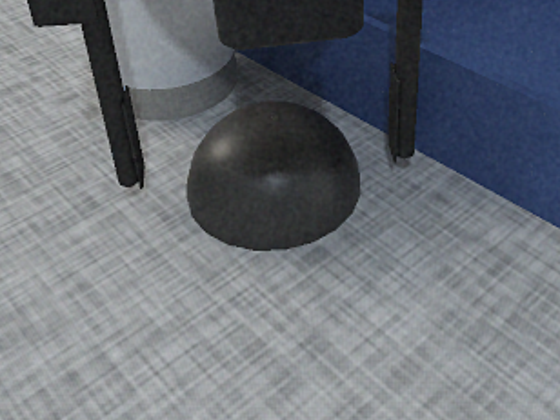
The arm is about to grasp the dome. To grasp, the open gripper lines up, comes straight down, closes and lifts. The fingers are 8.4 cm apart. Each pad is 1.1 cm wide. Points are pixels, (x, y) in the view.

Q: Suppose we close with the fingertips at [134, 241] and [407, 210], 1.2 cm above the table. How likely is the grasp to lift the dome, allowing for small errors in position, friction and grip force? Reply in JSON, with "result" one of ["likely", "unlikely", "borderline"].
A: {"result": "unlikely"}
